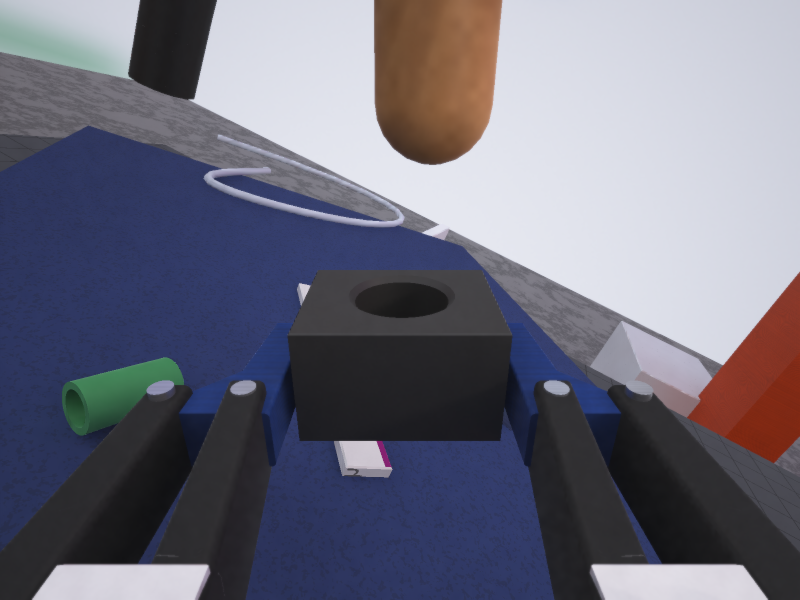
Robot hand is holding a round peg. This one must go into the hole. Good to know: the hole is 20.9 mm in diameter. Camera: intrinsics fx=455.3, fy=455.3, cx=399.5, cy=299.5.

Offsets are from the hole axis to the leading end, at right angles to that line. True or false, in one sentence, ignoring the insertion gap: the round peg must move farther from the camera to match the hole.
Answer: True, it must move farther from the camera.
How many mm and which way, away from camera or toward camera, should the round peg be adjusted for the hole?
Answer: 7.7 mm away from the camera.
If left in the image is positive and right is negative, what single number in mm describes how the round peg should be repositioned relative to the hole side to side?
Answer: +5.4 mm
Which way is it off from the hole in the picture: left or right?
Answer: Right
